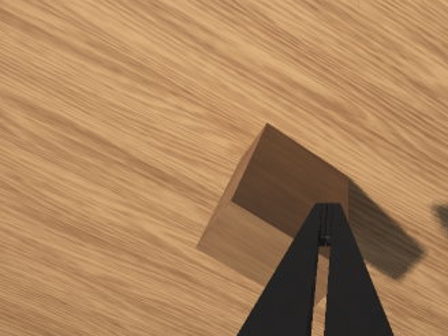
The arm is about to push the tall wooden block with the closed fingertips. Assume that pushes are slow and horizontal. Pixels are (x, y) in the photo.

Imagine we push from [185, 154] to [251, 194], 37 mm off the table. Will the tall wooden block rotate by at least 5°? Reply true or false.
true
